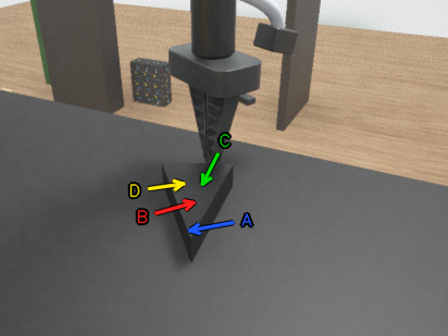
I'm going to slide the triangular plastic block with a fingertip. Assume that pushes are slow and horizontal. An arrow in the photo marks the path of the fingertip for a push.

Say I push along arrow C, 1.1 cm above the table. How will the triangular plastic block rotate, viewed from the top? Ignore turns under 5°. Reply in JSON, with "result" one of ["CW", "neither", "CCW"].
{"result": "neither"}
